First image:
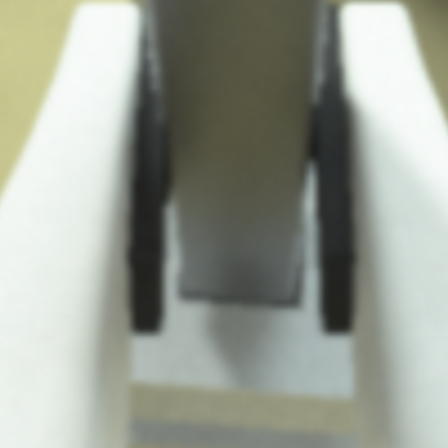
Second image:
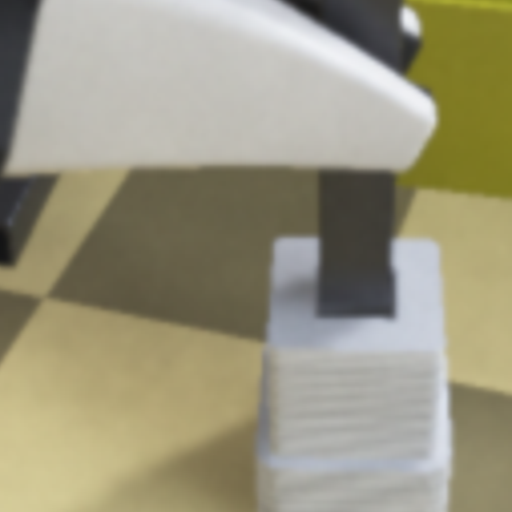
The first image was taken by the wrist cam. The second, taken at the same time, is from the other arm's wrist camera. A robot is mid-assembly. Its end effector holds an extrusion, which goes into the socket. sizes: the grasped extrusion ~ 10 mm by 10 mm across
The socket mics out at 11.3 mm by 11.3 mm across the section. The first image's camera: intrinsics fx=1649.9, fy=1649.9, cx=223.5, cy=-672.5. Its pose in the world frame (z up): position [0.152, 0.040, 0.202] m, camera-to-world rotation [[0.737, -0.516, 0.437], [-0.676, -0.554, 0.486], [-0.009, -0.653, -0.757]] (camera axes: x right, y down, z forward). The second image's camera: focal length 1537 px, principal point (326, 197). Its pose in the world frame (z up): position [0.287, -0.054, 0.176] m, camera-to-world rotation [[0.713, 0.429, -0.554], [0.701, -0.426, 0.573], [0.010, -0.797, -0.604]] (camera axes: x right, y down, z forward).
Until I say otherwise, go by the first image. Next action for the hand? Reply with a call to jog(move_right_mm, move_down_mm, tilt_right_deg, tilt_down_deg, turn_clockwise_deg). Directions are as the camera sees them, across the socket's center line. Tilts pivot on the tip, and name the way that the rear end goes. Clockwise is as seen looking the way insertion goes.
jog(0.2, -0.3, 0, 0, 0)
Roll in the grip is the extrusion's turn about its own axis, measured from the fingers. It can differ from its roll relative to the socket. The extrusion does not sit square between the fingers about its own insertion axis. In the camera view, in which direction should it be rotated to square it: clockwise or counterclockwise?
Counterclockwise
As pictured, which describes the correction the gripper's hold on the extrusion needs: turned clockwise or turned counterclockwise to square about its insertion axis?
It needs to be turned counterclockwise.
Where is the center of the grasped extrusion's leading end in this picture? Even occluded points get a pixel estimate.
(241, 233)
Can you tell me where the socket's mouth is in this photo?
(243, 234)
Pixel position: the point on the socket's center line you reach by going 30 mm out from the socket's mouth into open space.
(244, 140)
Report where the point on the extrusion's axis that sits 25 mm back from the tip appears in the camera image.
(241, 157)
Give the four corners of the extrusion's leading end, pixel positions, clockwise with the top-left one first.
(190, 168), (300, 176), (295, 301), (181, 292)
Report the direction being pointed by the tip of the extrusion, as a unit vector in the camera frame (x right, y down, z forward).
[0.01, 0.65, 0.76]
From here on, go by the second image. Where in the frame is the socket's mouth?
(356, 291)
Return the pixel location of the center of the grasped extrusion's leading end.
(354, 281)
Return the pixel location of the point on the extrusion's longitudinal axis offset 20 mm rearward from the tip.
(357, 164)
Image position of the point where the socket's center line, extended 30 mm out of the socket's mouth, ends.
(361, 113)
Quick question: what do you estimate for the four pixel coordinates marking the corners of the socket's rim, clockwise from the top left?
(316, 265), (396, 266), (397, 319), (314, 318)
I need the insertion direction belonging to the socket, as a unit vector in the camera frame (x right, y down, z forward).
[-0.01, 0.80, 0.60]
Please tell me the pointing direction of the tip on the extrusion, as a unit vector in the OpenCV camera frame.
[-0.01, 0.80, 0.60]
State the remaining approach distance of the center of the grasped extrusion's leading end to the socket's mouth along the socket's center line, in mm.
1.8 mm
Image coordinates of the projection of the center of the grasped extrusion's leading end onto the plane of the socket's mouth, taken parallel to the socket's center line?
(353, 291)
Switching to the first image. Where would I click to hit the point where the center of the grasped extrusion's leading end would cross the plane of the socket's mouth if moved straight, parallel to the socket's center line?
(241, 238)
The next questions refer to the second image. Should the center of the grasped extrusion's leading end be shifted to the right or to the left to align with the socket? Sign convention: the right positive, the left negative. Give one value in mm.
0.3
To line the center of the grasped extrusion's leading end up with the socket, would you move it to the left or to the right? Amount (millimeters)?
Right, 0.3 mm
